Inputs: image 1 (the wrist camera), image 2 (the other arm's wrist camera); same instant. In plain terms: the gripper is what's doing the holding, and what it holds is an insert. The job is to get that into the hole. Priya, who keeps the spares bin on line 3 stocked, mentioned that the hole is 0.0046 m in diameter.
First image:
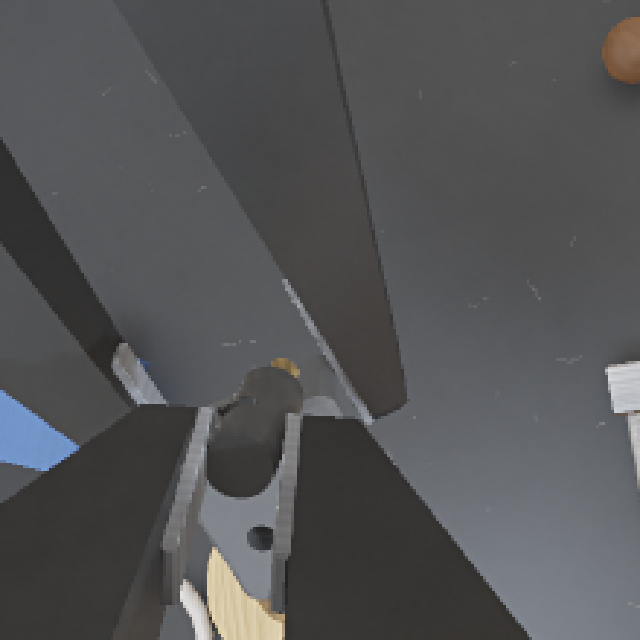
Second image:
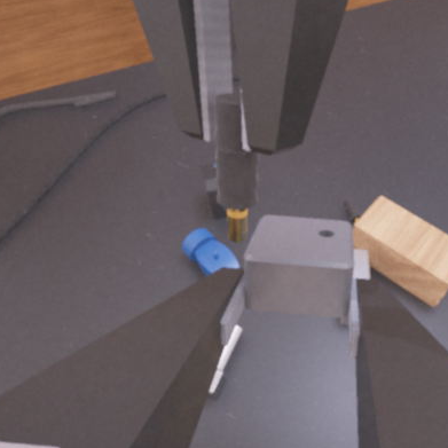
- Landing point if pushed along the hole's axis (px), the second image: (238, 276)
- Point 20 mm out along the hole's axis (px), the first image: (248, 620)
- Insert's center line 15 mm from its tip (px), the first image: (262, 415)
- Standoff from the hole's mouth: 10 mm
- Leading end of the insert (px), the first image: (282, 371)

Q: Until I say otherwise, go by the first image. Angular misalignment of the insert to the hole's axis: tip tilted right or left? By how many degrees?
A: Right, 5.8 degrees

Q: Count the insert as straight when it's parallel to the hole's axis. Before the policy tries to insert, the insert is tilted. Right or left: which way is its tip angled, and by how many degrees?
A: Right, 5.8 degrees
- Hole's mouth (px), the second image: (326, 233)
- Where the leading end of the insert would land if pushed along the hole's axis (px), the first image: (288, 342)
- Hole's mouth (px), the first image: (261, 538)
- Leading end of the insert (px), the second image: (237, 237)
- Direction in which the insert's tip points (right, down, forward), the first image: [0.13, -0.33, 0.94]
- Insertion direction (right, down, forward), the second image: [-0.06, 0.89, 0.46]

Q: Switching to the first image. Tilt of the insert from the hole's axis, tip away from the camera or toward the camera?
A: Away
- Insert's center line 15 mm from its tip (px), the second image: (237, 172)

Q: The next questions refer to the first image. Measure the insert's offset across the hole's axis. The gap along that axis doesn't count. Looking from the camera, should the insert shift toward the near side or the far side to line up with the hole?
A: Far side

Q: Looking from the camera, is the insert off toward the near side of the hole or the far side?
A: Near side
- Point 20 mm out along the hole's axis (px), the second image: (331, 164)
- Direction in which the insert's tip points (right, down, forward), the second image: [-0.11, 0.83, 0.55]
